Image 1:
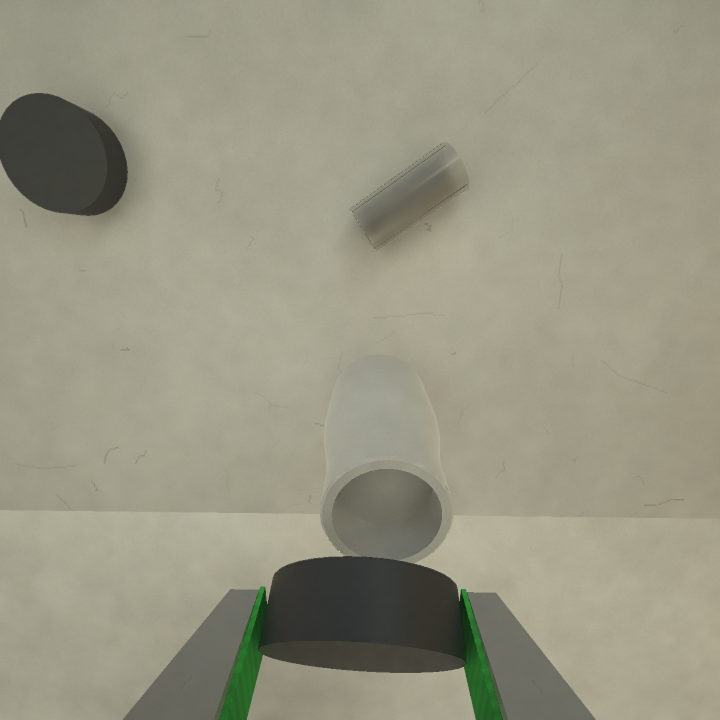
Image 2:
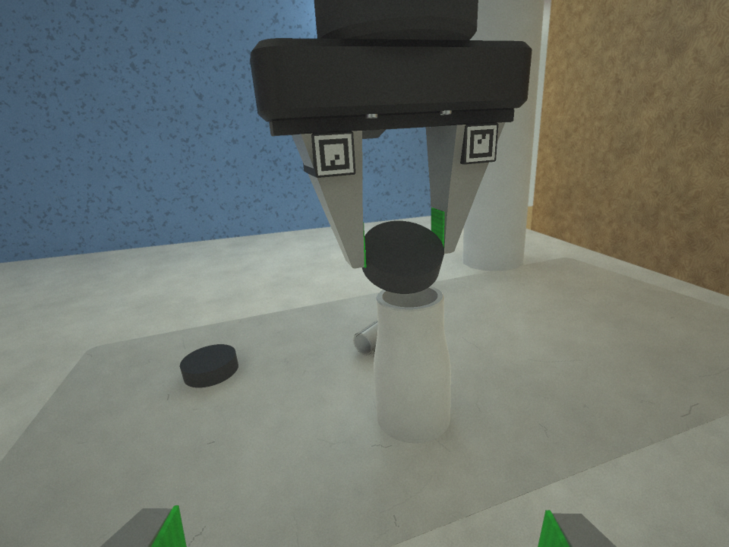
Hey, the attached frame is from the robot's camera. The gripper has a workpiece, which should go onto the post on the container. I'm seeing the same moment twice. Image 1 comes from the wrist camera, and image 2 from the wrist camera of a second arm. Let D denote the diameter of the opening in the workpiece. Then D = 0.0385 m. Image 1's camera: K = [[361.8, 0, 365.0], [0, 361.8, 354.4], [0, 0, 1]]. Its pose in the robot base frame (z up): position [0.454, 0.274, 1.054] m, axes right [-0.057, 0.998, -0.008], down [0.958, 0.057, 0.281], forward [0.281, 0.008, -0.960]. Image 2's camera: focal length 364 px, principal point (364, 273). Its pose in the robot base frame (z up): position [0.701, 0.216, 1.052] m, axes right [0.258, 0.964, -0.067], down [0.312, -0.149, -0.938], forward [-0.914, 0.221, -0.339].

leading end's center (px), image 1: (364, 586)
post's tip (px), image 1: (386, 516)
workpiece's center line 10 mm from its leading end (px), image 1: (362, 642)
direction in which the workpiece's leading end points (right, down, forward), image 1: [0.05, -0.69, 0.72]
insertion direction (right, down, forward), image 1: [0.01, -0.28, 0.96]
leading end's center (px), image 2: (400, 264)
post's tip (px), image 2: (409, 295)
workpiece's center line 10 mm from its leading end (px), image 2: (402, 250)
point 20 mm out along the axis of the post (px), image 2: (408, 261)
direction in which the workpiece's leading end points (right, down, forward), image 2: [-0.04, 0.68, 0.73]
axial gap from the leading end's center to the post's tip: 20 mm
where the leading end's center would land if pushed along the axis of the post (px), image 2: (401, 298)
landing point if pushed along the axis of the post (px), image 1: (365, 523)
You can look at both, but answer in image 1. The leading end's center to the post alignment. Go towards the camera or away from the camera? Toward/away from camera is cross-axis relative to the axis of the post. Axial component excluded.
towards
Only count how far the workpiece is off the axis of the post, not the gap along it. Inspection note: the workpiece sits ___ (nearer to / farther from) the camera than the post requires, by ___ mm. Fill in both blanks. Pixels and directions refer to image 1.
Farther from, 2 mm
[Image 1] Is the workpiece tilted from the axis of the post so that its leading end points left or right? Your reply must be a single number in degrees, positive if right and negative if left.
+3
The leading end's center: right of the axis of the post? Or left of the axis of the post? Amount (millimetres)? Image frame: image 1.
6 mm left
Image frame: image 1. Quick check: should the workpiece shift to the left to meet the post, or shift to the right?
It should shift to the right.
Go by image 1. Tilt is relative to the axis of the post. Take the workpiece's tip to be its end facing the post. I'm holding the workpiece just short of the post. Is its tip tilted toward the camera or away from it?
Toward the camera.
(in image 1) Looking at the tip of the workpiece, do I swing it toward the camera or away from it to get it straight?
Away
